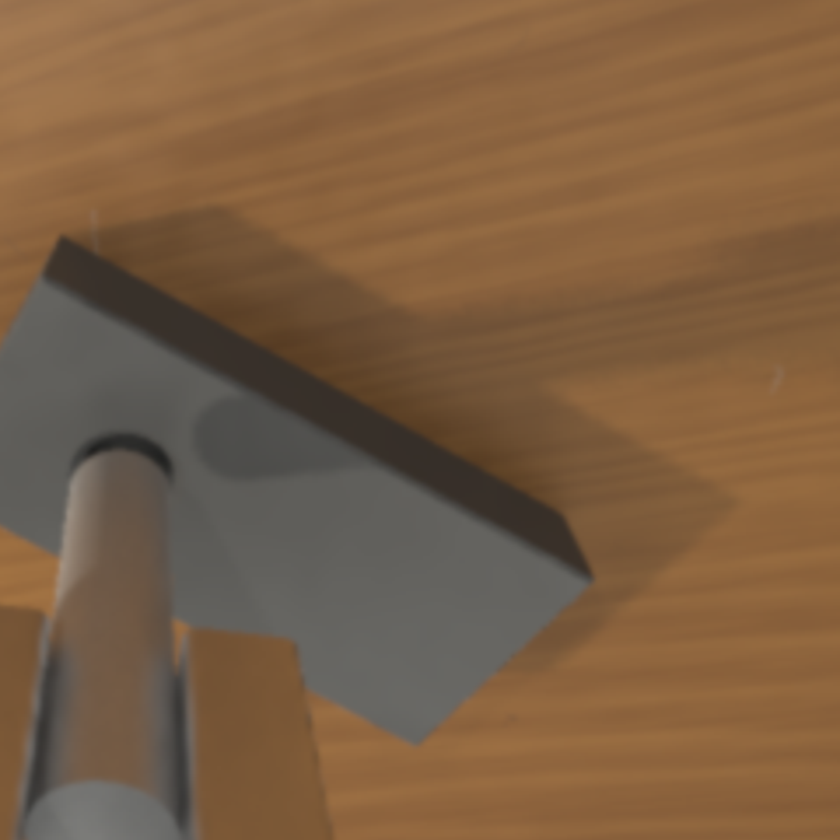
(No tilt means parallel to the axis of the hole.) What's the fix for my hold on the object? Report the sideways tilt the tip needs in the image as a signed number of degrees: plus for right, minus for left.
3.9°
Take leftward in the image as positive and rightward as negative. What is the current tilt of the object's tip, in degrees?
3.9°
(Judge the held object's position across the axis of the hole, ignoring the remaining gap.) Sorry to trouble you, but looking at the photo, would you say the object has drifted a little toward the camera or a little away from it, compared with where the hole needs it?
toward
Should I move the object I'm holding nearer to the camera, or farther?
I should move it farther.
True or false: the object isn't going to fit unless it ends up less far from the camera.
False
